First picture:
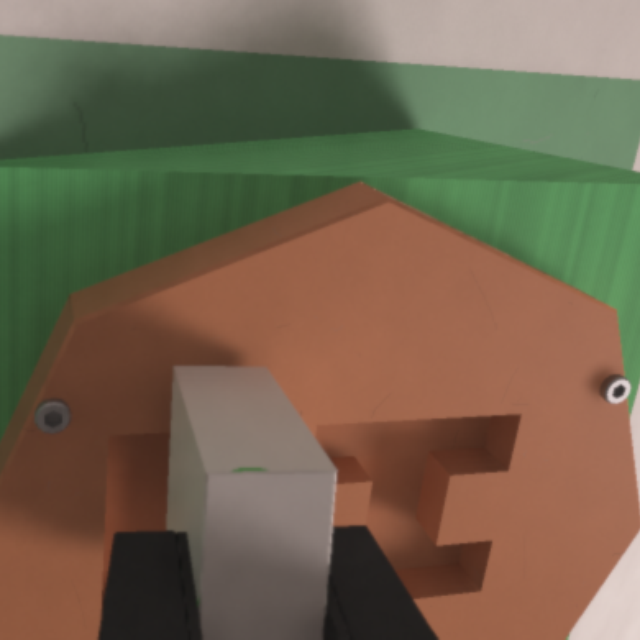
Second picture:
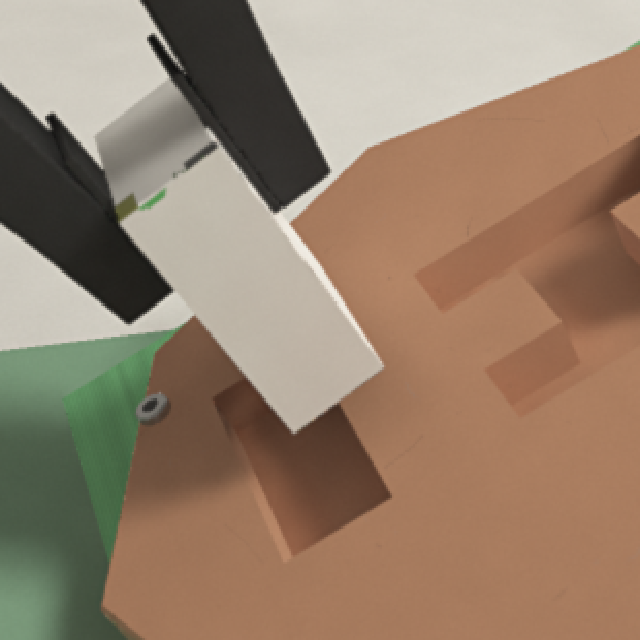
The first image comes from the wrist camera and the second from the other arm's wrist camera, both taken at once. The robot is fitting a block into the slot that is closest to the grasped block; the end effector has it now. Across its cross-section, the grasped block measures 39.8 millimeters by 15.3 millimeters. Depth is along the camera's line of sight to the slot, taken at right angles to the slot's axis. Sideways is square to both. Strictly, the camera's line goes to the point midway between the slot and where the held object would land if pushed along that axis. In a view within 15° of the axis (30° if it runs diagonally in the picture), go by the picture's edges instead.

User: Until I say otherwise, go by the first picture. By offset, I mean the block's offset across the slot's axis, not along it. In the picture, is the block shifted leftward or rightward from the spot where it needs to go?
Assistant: It's shifted rightward.

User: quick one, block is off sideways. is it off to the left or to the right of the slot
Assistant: to the right

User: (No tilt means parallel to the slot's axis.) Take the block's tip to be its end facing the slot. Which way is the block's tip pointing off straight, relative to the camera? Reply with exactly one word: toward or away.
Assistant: away

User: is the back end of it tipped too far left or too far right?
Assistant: left

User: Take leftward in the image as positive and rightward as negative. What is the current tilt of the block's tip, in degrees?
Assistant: -2°

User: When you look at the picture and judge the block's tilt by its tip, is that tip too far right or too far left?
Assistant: The tip is too far right.

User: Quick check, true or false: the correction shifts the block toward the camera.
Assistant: False

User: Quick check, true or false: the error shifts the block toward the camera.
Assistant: True
